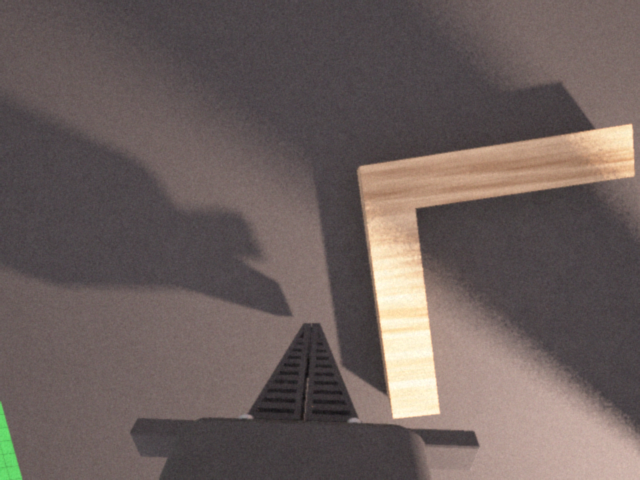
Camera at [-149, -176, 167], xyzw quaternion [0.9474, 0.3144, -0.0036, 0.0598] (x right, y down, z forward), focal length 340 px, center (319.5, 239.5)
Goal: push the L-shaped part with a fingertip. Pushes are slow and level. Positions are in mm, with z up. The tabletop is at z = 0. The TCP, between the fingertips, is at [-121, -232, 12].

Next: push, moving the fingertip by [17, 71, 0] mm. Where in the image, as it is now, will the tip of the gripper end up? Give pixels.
[436, 234]

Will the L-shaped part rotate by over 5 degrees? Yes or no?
No
